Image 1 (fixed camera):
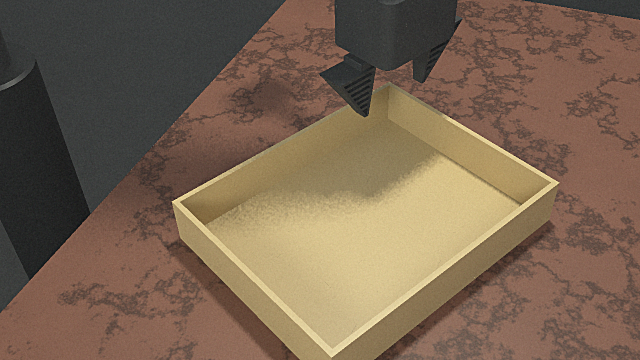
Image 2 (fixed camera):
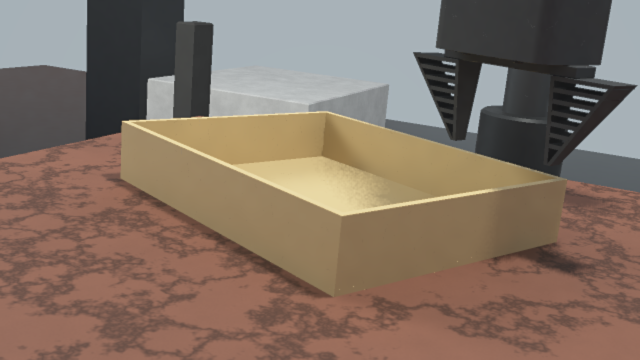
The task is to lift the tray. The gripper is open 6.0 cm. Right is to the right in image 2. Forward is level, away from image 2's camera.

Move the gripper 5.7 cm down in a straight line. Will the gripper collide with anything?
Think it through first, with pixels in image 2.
Path of the gripper's tip: (502, 151) to (487, 247)
Height above the table: 4.9 cm to -0.8 cm
After 4.7 cm, a finger hits the tray at (445, 217).
Answer: Yes
